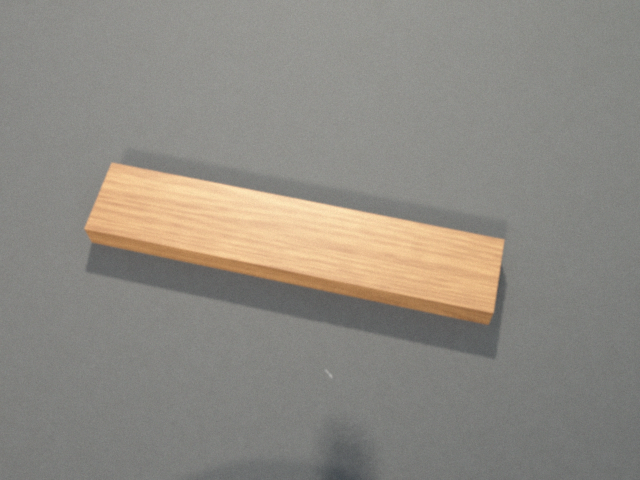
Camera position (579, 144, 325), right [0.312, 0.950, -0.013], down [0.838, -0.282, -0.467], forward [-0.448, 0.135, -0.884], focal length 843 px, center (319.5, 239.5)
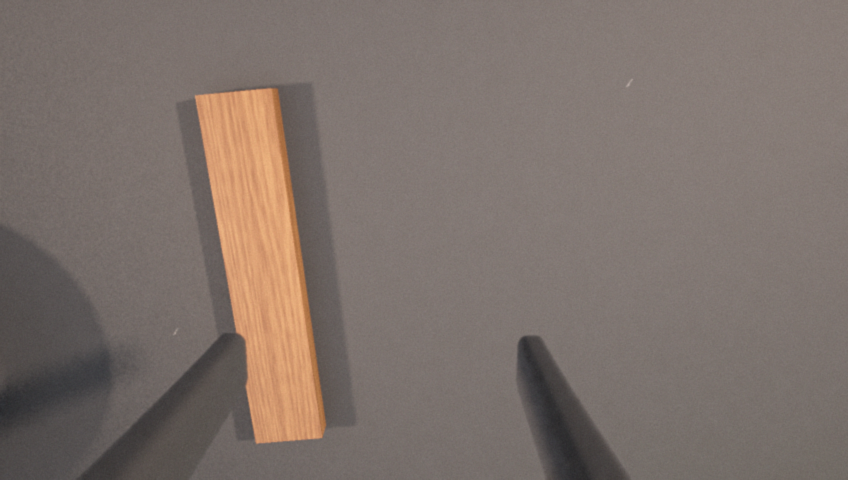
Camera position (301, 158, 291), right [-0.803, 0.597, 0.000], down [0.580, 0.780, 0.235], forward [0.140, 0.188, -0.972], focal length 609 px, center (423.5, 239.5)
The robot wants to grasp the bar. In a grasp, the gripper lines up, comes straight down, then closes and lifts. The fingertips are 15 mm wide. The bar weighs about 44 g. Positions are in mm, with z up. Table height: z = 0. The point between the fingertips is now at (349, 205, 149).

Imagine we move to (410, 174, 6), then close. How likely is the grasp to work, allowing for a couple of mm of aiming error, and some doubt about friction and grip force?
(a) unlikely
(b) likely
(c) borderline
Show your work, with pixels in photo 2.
Open fingertips: (193, 256) and (333, 258)
Their height above the table: 6 mm
Way in: clear.
The fingers overlap it by 6 mm from their tips.
Width at the pads: 35 mm
Once gripped, the pads press on it about 5° from head-on.
Weight: about 44 g
Center of mass: (266, 274), 9 mm horizontally from the middle of where it's gripped
The pads can hold that.
Answer: b

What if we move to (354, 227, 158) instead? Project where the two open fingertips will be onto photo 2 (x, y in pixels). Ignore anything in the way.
(279, 454) and (556, 457)

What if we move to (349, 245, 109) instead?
(362, 399) and (569, 401)
